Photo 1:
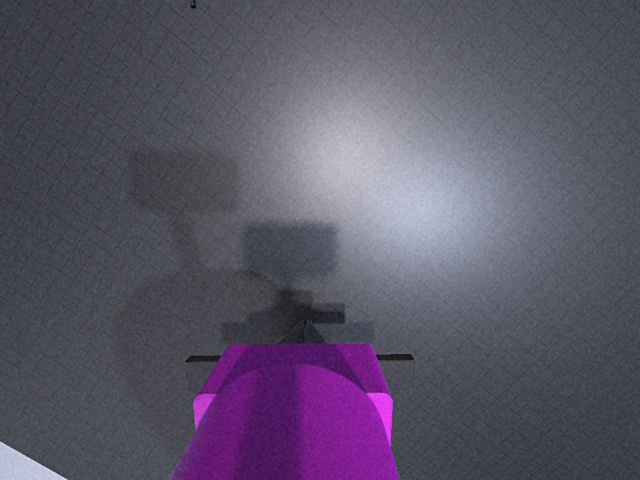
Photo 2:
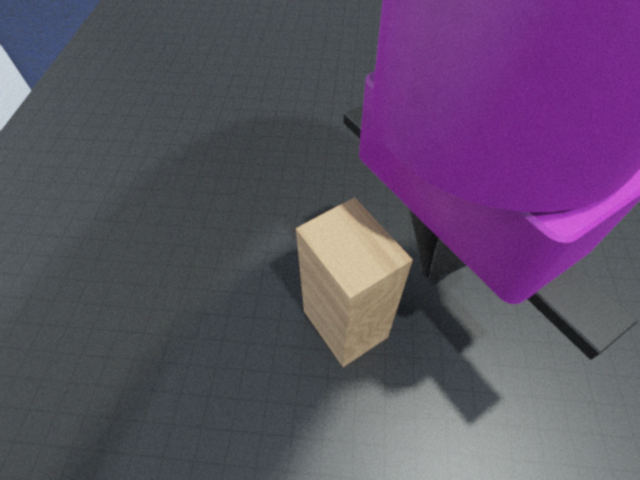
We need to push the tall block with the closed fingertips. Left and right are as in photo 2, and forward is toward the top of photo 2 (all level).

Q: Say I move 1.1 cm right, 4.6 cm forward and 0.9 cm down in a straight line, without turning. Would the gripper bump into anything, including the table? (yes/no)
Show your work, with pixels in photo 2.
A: Path of the gripper's tip: [432, 275] to [436, 207]
Height above the table: 1.5 cm to 0.6 cm
Nothing is in the way.
Answer: no
